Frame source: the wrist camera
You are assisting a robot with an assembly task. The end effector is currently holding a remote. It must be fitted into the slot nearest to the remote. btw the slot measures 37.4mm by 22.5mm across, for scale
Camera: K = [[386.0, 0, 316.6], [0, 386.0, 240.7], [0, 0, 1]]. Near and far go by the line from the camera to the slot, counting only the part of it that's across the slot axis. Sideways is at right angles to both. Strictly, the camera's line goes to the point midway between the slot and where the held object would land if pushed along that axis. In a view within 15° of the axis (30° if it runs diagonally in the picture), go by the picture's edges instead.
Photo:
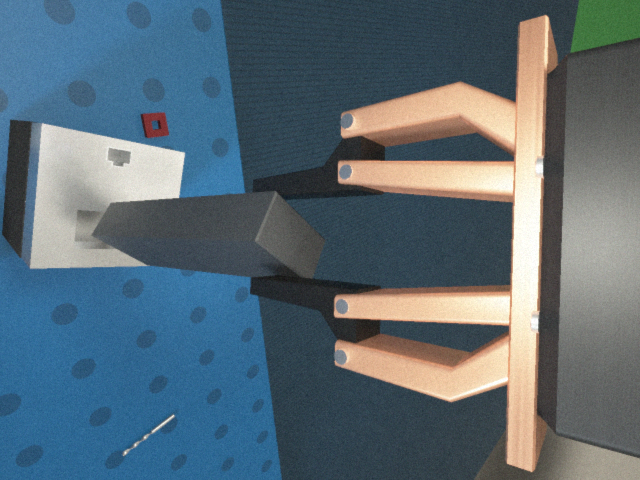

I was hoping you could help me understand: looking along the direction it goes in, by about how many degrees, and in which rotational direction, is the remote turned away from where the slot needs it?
28° clockwise

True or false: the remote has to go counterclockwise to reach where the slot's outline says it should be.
True.

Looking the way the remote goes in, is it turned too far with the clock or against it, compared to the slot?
With it

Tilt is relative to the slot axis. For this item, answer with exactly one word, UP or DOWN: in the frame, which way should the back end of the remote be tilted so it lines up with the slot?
DOWN

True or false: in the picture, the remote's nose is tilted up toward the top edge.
False

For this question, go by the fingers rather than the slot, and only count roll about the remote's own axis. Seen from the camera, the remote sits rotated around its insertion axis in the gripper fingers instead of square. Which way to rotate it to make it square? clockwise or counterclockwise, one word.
counterclockwise

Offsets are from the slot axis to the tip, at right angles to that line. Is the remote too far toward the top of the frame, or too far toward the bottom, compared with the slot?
Too far toward the top

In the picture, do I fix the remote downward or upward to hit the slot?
Fix it downward in the picture.

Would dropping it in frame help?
Yes
